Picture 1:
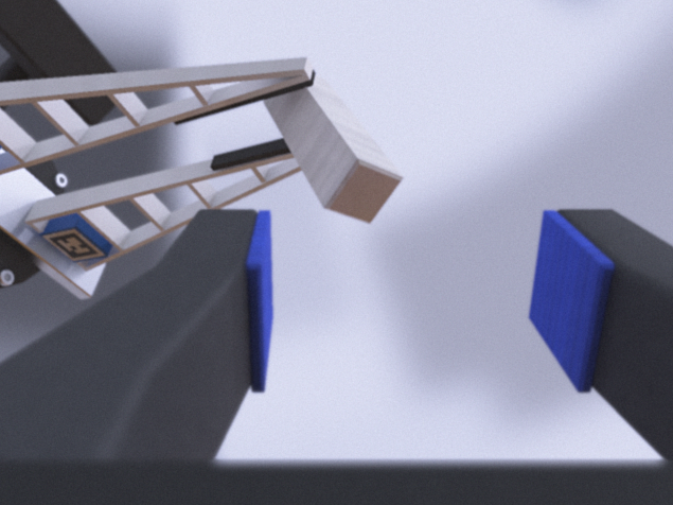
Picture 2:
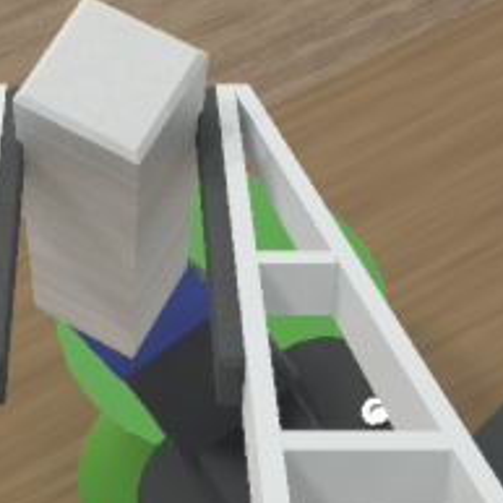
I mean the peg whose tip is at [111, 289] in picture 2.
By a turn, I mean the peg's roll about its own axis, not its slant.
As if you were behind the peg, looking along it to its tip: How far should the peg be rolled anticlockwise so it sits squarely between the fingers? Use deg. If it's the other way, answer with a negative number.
29.8

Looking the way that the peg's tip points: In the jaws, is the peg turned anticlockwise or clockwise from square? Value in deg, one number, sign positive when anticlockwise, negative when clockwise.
-29.8
